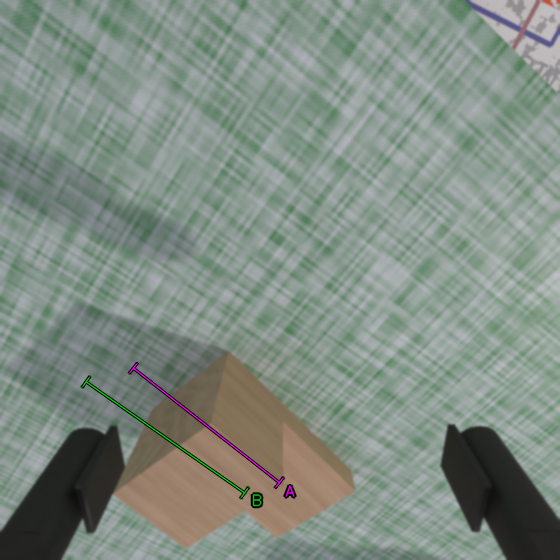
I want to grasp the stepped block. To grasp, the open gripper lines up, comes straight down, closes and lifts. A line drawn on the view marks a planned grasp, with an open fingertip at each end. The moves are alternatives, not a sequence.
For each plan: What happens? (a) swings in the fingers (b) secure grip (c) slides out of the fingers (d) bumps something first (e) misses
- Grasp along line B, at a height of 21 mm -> b
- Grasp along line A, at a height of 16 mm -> b
